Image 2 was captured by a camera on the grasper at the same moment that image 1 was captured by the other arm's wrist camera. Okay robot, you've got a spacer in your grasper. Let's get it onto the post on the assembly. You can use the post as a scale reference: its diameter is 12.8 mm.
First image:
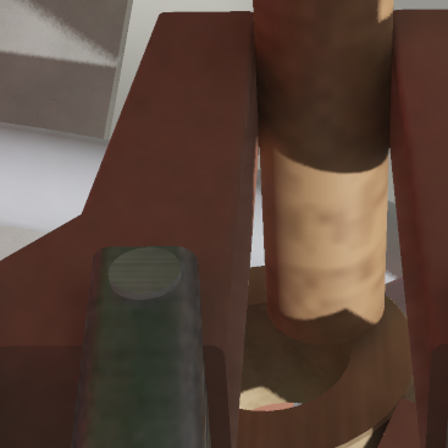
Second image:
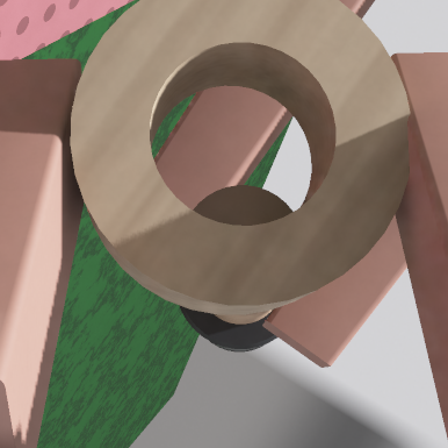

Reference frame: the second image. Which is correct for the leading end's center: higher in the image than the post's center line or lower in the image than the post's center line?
higher
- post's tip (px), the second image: (242,246)
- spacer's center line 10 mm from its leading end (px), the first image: (278,422)
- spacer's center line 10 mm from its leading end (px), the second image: (238,144)
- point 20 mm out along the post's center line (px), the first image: (326,429)
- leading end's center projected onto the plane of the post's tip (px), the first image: (270,343)
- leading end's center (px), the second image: (230,164)
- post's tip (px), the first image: (325,302)
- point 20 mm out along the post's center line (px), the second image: (243,223)
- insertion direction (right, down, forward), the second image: [0.01, 0.16, 0.99]
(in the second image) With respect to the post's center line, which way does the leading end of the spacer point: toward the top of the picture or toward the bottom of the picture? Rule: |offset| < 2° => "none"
none
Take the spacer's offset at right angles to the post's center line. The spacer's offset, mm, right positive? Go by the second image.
-1.2 mm
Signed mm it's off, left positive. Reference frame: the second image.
1.2 mm
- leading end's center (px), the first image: (270,352)
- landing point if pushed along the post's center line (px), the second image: (230,166)
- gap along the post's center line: 1.4 mm
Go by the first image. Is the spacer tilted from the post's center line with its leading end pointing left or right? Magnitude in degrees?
left, 3°
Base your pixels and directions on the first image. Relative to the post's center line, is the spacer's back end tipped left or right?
right
